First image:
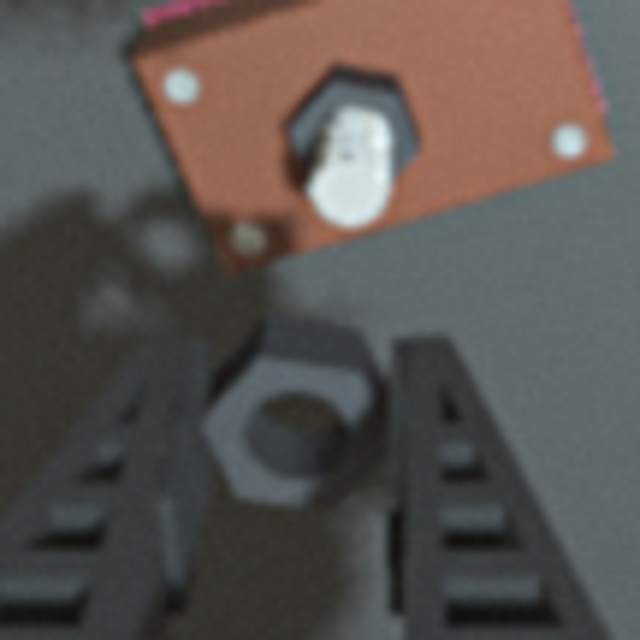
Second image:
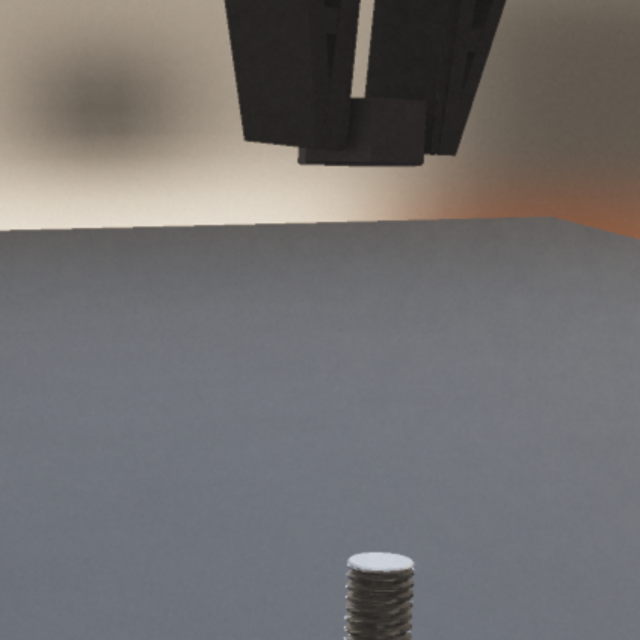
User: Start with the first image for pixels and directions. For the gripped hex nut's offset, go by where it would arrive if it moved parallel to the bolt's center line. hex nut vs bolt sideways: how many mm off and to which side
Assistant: 2.8 mm, left

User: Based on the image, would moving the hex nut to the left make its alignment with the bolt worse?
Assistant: Yes

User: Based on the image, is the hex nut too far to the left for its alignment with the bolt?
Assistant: Yes

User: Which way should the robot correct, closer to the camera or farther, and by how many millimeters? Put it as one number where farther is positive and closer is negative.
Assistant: +4.5 mm
